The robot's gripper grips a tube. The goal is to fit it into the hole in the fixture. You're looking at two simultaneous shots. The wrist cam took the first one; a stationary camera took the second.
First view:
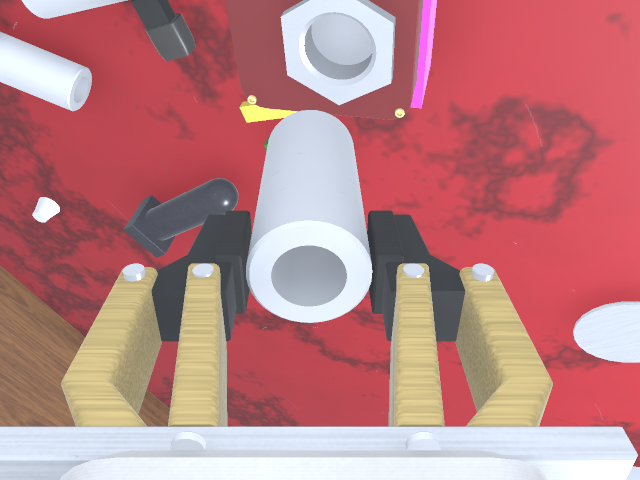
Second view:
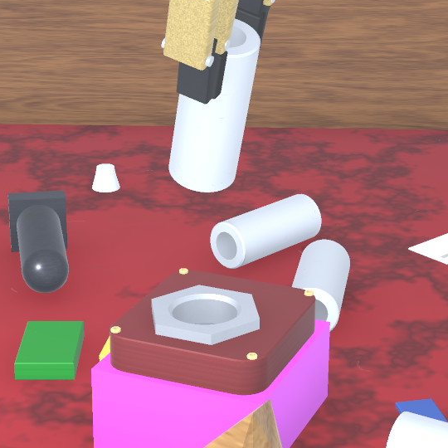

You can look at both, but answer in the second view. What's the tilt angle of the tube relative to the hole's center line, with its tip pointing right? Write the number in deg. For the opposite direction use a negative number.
-7
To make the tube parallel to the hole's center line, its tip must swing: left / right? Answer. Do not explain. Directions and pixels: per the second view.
right
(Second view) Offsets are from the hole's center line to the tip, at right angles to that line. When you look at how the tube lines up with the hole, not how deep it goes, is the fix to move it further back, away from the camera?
Yes
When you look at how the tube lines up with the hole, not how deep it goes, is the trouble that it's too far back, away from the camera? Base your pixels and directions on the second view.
No
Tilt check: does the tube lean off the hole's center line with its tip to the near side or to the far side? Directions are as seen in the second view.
far side
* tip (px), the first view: [310, 151]
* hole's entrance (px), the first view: [337, 50]
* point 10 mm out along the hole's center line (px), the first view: [332, 62]
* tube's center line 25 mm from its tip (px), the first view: [310, 183]
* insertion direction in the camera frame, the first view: [0.25, -0.73, 0.64]
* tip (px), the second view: [202, 170]
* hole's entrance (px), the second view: [204, 308]
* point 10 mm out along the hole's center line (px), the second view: [204, 290]
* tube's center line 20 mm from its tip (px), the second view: [207, 136]
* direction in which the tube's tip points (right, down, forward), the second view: [-0.17, 0.76, 0.63]
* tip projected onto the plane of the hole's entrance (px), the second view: [202, 315]
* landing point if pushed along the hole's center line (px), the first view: [352, 48]
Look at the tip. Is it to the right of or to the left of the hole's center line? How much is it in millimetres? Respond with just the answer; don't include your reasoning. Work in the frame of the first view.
5.7 mm right
